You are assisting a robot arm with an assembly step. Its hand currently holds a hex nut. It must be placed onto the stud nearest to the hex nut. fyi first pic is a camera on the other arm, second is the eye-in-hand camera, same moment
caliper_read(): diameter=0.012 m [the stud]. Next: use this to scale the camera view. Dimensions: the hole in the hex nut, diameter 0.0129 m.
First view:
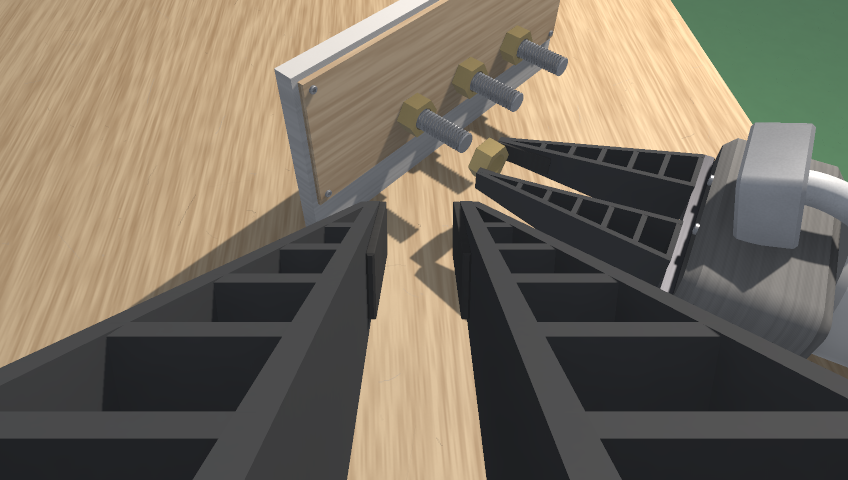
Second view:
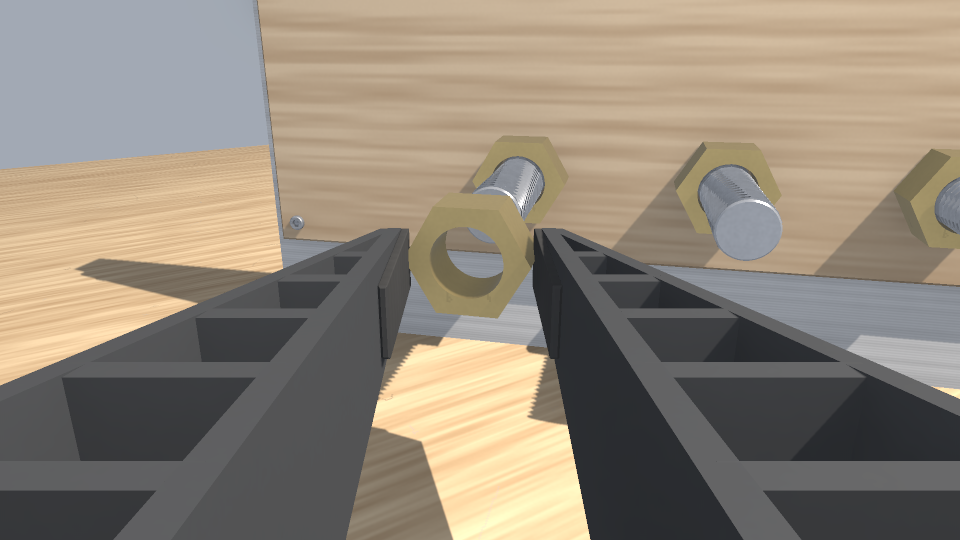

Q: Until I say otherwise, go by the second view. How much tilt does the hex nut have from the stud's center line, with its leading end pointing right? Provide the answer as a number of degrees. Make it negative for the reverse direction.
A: 0

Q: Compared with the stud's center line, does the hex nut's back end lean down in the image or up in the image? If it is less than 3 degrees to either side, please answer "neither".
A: neither

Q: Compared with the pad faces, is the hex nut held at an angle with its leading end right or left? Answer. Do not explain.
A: Right

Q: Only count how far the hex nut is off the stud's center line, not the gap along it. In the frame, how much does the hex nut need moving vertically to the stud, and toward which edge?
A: 2.7 mm, toward the top edge

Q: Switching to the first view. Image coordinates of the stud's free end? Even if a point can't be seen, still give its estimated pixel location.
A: (466, 143)

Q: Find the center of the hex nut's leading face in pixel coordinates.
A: (480, 156)

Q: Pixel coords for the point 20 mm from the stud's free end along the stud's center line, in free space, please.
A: (496, 161)

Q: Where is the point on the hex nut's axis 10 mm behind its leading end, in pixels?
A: (496, 165)

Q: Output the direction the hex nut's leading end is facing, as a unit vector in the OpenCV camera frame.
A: [-0.75, -0.52, 0.40]

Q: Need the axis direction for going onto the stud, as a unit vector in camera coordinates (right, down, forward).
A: [-0.75, -0.52, 0.41]

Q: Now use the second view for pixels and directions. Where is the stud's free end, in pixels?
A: (491, 216)

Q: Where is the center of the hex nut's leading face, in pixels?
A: (479, 245)

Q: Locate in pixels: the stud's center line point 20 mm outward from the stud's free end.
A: (466, 247)

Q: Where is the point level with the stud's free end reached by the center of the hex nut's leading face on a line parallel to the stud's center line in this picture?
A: (491, 229)

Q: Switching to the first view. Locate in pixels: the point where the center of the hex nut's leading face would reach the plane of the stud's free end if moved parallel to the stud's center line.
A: (465, 147)
